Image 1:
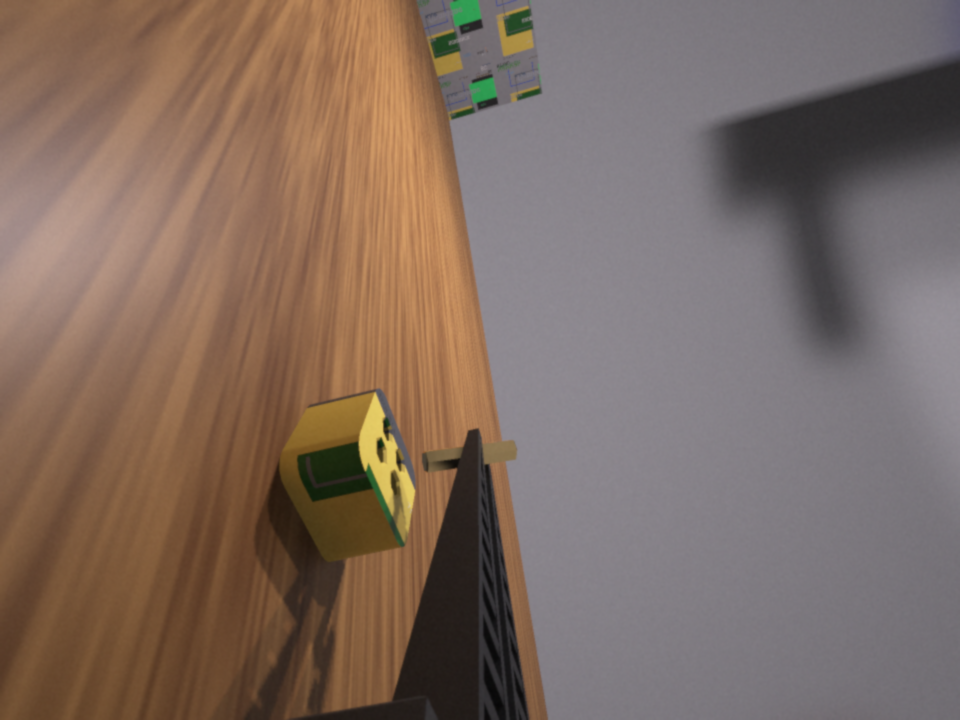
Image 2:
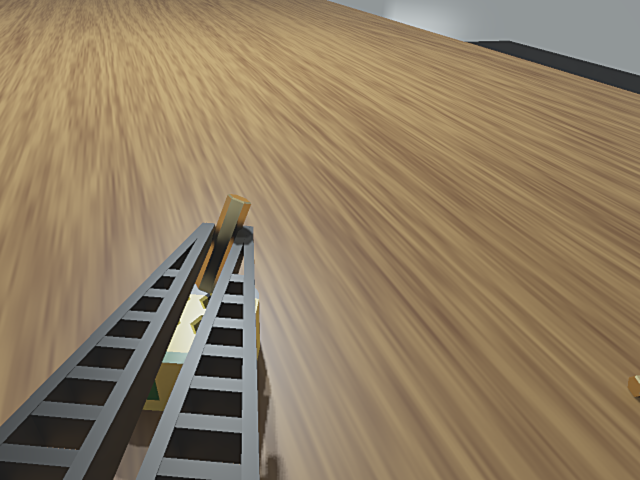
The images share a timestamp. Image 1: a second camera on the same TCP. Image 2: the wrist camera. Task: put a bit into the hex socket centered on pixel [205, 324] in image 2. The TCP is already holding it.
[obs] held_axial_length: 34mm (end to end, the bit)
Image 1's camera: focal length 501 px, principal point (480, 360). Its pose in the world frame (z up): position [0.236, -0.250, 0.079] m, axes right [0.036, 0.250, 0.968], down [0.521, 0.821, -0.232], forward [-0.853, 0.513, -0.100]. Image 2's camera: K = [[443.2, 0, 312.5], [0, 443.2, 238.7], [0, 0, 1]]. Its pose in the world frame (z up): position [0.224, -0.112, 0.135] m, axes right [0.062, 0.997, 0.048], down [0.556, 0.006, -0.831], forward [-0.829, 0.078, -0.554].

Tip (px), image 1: (424, 462)
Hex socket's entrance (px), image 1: (395, 483)
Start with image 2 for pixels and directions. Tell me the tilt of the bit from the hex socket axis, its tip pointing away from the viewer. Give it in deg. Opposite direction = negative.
-14
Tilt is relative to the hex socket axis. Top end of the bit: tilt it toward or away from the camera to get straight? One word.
toward
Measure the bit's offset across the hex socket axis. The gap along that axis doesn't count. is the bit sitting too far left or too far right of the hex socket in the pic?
too far right
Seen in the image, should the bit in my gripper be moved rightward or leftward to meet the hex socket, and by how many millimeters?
Leftward, 2 mm
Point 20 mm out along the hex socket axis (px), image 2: (199, 278)
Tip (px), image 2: (205, 288)
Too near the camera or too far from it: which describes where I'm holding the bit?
Too far from it.
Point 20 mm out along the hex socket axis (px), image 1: (452, 471)
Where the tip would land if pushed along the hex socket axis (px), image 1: (397, 467)
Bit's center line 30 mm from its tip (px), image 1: (503, 451)
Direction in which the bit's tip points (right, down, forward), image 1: [-0.94, 0.07, -0.35]
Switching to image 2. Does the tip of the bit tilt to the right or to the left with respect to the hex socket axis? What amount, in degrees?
Left, 24°
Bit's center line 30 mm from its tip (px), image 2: (235, 208)
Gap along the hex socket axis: 10 mm
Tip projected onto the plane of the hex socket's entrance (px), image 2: (208, 309)
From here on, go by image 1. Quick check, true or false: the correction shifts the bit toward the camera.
True
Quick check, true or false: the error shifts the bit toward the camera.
False
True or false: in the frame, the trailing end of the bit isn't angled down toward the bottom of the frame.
False
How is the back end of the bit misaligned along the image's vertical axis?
Tilted down
